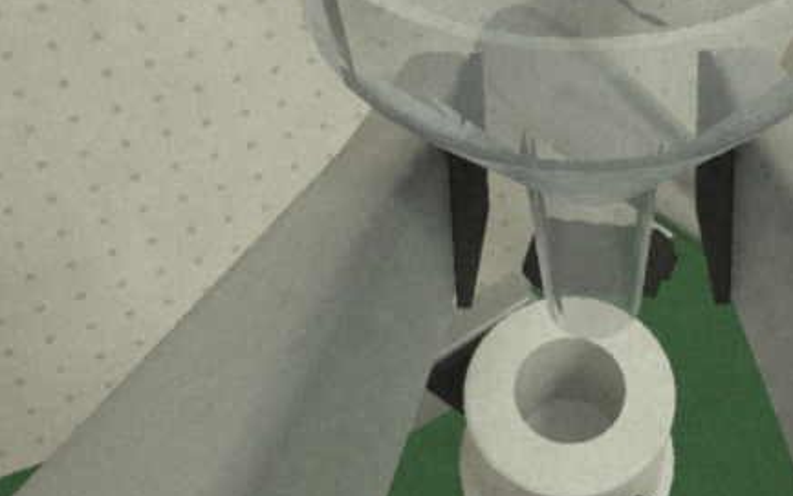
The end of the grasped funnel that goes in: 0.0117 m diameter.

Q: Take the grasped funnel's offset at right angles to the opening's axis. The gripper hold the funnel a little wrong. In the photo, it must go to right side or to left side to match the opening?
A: Left side

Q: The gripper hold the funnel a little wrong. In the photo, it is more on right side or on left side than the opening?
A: Right side

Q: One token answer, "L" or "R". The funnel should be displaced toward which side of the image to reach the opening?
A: L

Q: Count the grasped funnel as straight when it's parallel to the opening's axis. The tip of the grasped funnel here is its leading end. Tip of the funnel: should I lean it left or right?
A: Left.

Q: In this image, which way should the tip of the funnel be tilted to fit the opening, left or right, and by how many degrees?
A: Left, 2 degrees

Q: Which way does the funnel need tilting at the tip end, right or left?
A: Left
